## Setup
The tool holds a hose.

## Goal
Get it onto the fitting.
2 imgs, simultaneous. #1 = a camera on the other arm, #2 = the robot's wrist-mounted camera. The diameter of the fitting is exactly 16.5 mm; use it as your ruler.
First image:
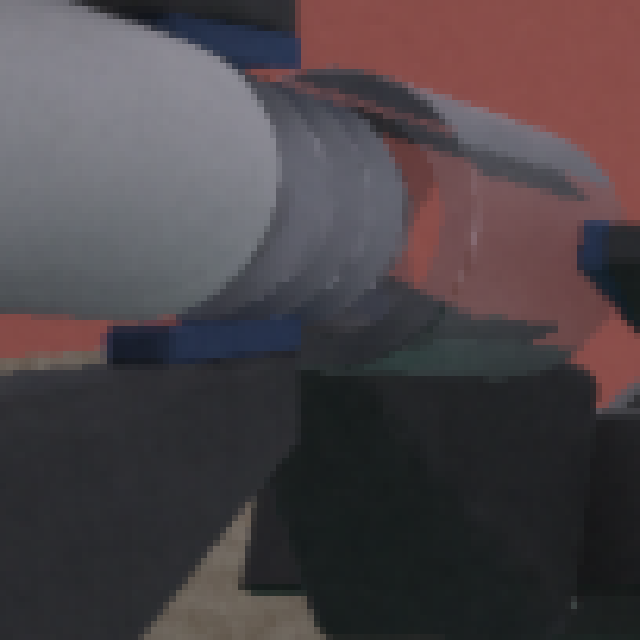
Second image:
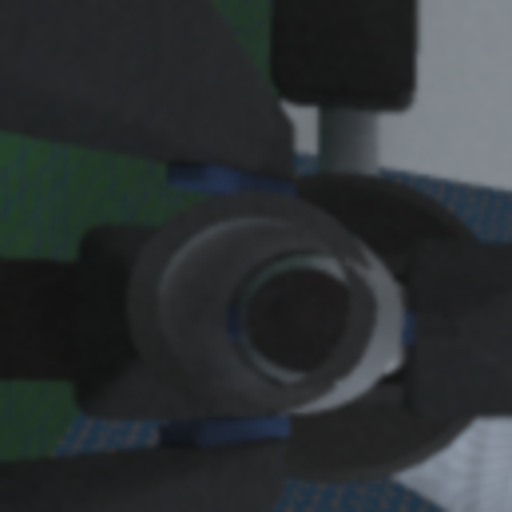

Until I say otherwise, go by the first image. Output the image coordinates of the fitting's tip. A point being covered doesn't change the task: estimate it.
(322, 217)
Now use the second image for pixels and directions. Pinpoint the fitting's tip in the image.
(304, 320)
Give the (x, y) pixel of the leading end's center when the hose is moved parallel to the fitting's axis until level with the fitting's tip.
(304, 319)
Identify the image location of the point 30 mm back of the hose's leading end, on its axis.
(260, 305)
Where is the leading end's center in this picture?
(303, 319)
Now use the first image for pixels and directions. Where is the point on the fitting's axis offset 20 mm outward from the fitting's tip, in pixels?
(429, 239)
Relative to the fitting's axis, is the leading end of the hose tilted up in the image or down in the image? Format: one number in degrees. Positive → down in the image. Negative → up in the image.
1
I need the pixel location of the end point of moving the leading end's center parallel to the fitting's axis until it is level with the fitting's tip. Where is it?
(323, 217)
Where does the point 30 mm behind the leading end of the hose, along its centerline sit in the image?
(490, 248)
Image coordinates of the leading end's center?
(326, 218)
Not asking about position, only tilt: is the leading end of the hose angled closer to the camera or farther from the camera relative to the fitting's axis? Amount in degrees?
Farther, 2°
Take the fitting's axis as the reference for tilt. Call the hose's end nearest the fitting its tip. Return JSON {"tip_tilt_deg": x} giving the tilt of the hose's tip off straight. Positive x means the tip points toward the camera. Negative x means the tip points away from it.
{"tip_tilt_deg": -2}
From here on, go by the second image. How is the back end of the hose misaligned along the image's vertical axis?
Tilted up
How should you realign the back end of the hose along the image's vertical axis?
Tilt it down
